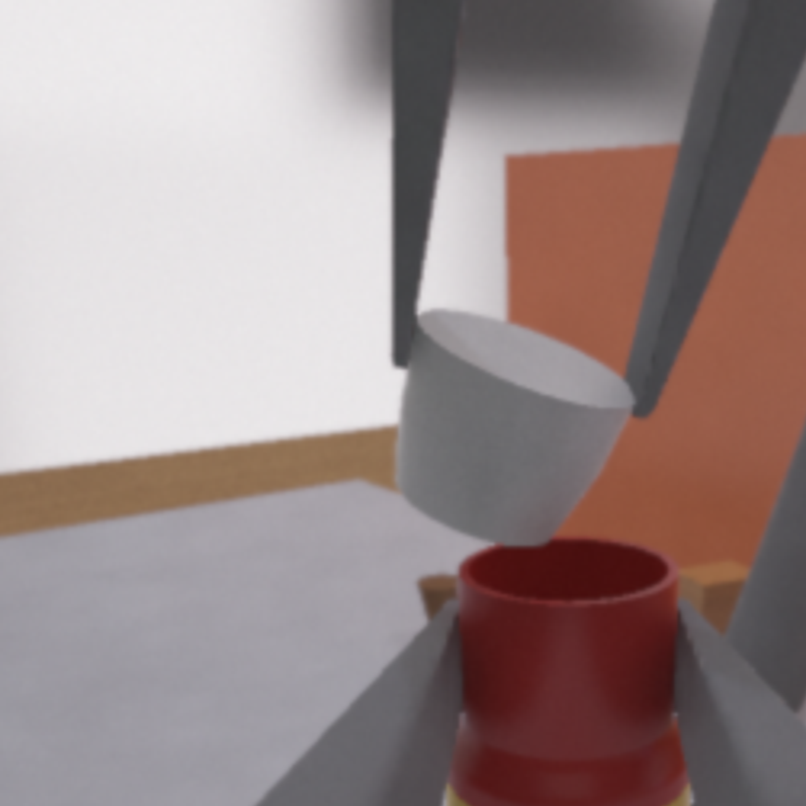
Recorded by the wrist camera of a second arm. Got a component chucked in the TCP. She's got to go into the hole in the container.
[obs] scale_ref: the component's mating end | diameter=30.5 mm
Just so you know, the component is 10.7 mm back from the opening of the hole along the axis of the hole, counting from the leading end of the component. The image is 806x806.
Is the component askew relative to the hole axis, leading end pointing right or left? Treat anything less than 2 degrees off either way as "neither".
Left

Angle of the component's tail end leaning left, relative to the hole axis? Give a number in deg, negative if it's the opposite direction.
-20

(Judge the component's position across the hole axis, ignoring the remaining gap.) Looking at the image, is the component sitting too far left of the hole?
Yes

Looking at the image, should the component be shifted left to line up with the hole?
No

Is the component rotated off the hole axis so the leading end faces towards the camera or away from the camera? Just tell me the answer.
Away

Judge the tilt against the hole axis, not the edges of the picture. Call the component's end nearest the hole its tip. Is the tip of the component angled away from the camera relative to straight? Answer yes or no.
yes
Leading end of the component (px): (476,503)
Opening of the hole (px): (568,567)
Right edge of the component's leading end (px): (554,528)
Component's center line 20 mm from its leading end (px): (521,378)
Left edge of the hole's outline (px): (467,568)
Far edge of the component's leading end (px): (483,474)
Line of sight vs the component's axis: 68 degrees
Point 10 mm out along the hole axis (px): (568,504)
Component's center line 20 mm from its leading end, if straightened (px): (472,366)
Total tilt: 22 degrees
